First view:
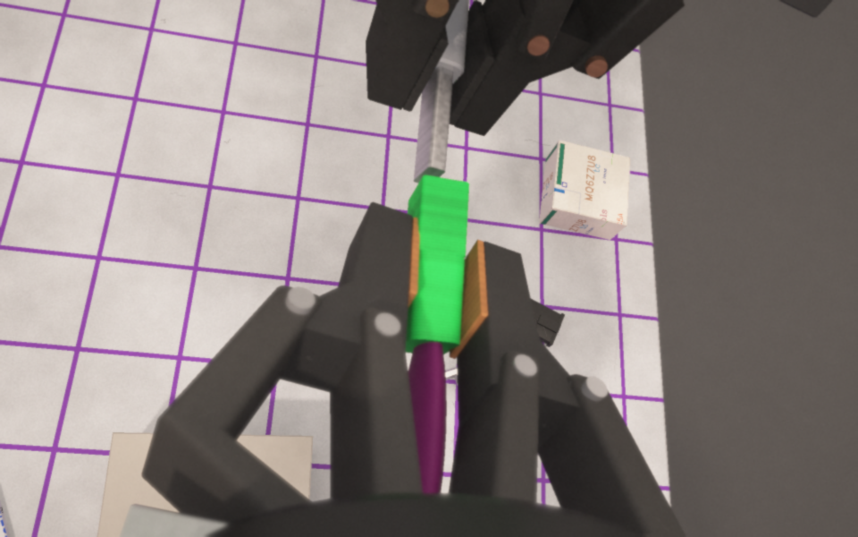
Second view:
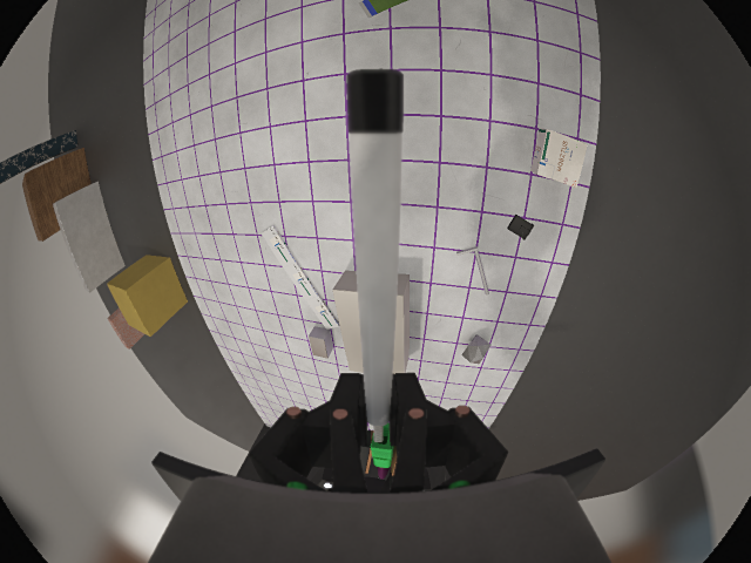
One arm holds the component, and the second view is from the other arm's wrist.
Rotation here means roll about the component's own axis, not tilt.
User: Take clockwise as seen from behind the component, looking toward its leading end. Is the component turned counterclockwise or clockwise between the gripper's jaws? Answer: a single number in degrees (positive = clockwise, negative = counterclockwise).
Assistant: -6
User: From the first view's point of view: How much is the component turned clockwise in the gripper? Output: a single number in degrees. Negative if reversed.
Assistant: -6
